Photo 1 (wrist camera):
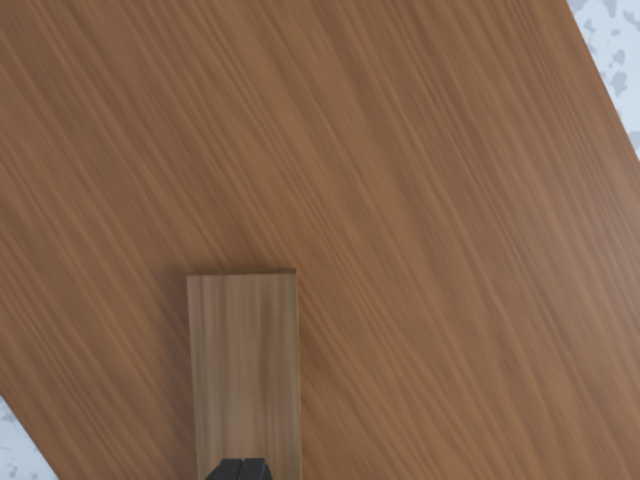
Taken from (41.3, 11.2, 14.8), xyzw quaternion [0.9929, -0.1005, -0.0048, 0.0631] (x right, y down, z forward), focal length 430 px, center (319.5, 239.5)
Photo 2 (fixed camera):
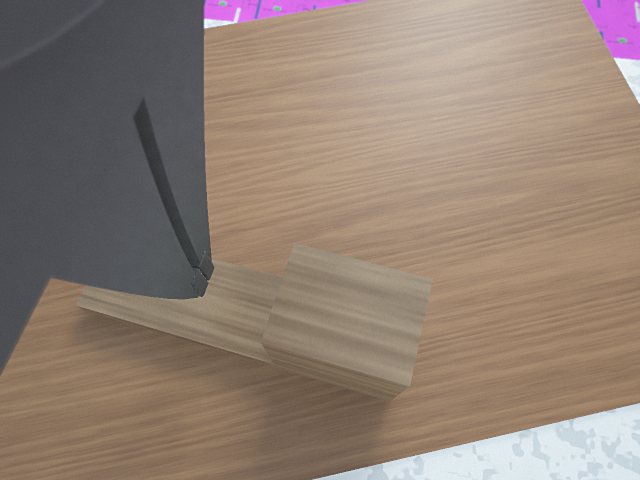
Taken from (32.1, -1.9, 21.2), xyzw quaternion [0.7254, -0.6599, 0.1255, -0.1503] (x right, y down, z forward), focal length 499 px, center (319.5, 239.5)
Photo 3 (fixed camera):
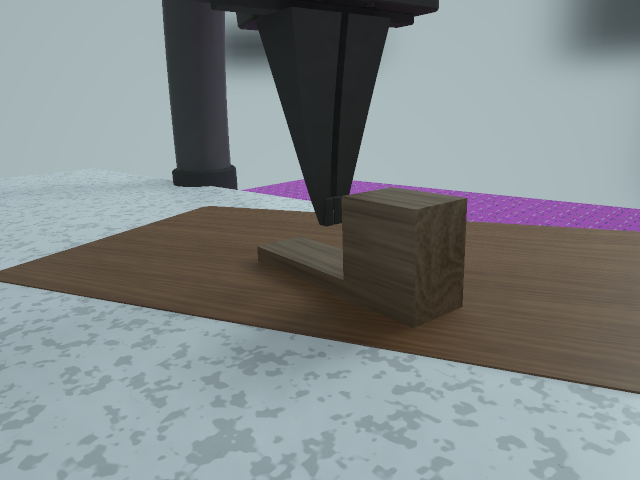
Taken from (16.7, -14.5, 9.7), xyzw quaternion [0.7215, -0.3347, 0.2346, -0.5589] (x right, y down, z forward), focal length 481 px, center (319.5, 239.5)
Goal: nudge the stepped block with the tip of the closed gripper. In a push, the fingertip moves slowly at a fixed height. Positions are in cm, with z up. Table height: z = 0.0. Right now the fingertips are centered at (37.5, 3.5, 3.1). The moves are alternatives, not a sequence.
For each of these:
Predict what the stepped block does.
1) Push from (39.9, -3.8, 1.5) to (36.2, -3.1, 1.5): It slides, and turns clockwise by about 25° (seen from above).
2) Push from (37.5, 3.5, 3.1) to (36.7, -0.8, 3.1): It slides along with almost no turn.
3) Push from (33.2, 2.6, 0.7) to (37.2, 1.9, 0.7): It slides, and turns clockwise by about 30° (seen from above).
